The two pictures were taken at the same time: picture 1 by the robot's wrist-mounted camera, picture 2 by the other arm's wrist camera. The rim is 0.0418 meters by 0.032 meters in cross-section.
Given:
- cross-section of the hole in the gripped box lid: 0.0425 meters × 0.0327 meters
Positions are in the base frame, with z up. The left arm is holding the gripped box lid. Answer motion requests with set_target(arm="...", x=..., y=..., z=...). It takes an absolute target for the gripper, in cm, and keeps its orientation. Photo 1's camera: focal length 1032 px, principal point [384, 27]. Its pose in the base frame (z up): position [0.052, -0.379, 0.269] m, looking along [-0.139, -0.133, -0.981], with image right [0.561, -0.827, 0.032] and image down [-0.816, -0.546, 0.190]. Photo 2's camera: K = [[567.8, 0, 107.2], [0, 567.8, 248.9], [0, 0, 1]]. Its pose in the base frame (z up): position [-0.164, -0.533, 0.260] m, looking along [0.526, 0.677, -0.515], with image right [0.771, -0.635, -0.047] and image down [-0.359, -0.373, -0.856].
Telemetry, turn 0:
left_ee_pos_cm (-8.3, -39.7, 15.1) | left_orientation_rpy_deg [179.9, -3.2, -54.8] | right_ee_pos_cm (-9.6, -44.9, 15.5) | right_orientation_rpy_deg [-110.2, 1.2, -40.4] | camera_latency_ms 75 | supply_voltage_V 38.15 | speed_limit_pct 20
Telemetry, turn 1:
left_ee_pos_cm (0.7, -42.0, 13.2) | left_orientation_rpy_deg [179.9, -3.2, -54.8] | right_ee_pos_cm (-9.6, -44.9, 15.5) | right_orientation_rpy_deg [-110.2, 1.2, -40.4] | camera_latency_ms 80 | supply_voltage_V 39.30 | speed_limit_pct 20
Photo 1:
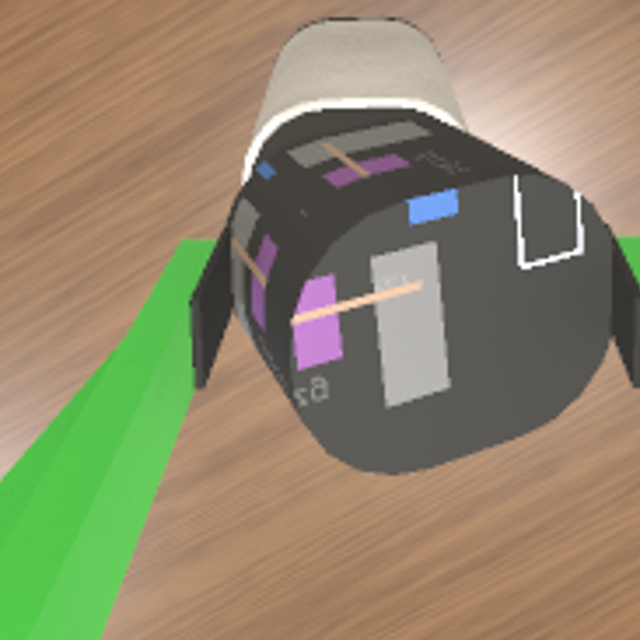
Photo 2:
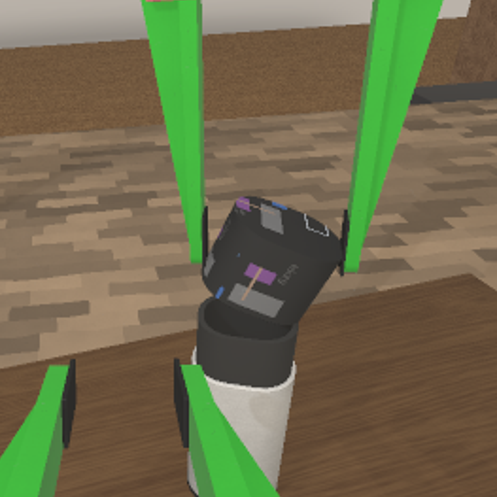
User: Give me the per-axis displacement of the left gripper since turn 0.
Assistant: (9.0, -2.3, -1.9)
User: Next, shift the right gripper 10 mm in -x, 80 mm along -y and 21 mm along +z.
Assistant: set_target(arm="right", x=-10.6, y=-52.9, z=17.6)
